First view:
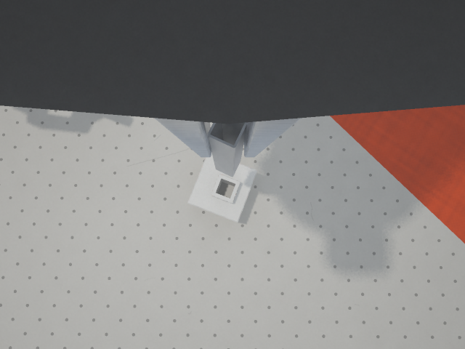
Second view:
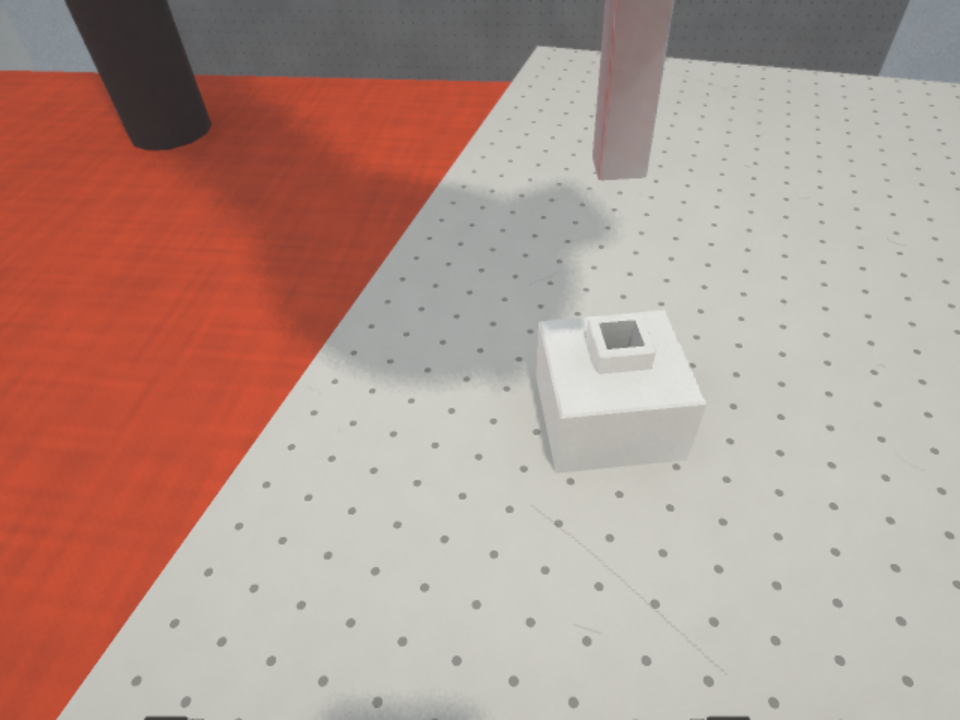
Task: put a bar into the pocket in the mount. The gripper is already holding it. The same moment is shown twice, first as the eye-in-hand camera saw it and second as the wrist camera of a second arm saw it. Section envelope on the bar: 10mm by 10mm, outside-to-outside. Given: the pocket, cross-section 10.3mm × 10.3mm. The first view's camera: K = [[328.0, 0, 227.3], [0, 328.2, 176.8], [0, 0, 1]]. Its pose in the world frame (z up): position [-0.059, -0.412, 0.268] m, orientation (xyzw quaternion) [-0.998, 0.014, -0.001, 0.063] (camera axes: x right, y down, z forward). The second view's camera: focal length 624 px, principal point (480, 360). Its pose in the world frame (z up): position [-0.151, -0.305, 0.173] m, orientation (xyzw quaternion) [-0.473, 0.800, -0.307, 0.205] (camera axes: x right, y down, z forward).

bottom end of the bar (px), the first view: (228, 164)
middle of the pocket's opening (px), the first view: (225, 188)
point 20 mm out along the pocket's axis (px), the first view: (225, 185)
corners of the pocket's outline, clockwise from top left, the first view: (221, 178), (235, 183), (230, 198), (215, 192)
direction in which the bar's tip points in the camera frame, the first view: [0.00, 0.15, 0.99]
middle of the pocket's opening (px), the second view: (621, 334)
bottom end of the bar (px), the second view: (618, 166)
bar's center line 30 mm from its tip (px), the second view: (637, 12)
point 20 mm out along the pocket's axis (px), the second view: (631, 276)
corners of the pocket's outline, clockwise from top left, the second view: (598, 323), (635, 319), (645, 345), (607, 349)
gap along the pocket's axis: 52 mm
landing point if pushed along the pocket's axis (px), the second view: (595, 339)
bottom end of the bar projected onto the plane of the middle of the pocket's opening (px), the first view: (228, 177)
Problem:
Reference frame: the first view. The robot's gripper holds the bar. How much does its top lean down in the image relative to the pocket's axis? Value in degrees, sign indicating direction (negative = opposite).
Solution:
-1
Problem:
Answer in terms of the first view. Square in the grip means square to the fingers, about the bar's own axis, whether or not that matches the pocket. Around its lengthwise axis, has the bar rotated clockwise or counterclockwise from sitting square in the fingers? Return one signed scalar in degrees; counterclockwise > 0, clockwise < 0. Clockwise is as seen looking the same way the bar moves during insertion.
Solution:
-25
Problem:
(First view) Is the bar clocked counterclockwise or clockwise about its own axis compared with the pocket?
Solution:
clockwise
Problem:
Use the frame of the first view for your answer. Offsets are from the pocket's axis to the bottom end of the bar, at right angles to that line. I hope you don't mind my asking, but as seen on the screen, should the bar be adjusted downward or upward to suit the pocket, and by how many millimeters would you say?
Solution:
Downward, 7 mm
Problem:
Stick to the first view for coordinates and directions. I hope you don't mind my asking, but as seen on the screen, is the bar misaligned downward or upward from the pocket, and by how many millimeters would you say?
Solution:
Upward, 7 mm
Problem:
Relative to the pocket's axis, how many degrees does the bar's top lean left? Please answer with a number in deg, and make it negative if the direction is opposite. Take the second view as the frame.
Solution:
1
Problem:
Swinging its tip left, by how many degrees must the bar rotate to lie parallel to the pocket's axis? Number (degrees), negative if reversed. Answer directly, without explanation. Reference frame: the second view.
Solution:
1
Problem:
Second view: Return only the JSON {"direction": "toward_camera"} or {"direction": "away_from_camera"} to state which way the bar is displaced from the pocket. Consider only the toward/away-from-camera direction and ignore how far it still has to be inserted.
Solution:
{"direction": "toward_camera"}
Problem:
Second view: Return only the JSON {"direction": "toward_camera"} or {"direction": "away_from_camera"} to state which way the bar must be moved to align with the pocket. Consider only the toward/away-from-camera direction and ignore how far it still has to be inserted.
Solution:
{"direction": "away_from_camera"}
